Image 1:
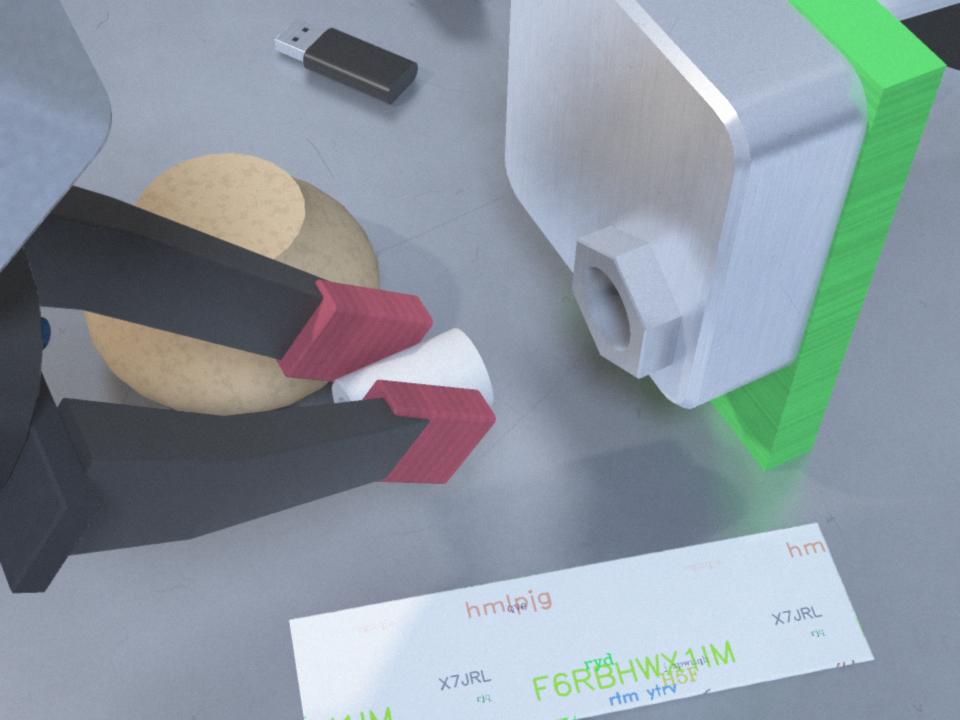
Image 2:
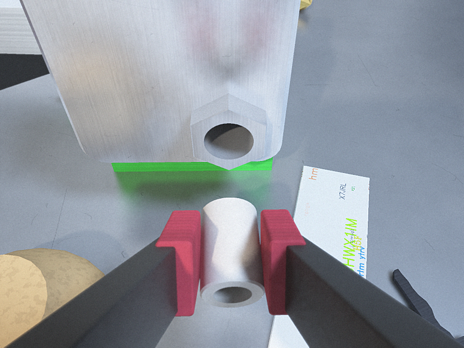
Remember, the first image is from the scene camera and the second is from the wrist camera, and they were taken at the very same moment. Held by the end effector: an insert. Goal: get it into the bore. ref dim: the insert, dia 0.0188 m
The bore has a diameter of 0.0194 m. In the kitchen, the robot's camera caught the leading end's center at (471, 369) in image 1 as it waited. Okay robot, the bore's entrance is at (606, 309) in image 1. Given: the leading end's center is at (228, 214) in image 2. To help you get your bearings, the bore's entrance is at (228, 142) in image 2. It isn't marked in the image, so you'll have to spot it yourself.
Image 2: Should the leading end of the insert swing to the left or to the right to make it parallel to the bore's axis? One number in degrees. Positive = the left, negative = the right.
-2
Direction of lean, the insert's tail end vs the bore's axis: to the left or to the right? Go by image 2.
Right
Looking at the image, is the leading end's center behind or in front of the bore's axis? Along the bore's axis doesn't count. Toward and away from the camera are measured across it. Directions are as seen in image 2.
Behind
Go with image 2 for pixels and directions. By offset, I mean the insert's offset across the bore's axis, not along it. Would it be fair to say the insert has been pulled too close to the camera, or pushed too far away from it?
pushed
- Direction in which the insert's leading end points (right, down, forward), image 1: [0.87, -0.39, 0.32]
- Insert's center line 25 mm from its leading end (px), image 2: (232, 285)
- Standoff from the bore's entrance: 33 mm
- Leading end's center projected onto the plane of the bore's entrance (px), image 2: (228, 146)
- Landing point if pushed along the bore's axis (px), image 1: (605, 314)
